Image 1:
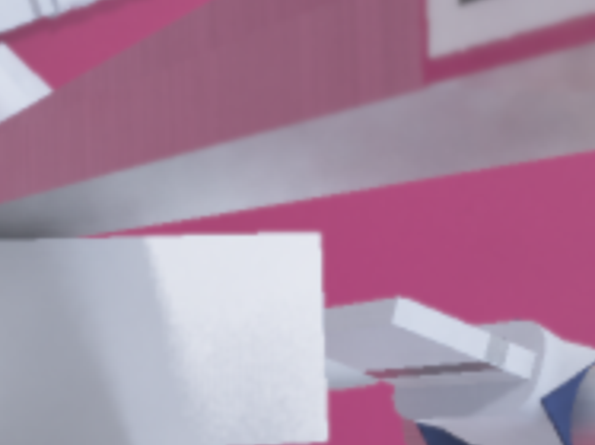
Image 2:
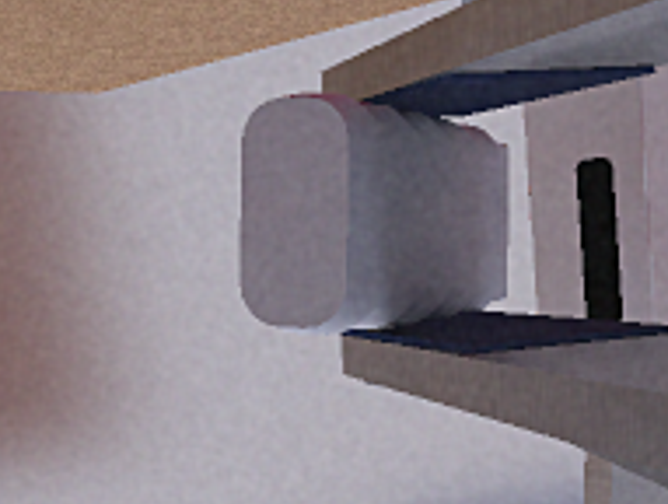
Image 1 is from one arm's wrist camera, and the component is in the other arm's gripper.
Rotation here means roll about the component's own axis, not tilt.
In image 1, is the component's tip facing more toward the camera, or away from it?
Toward
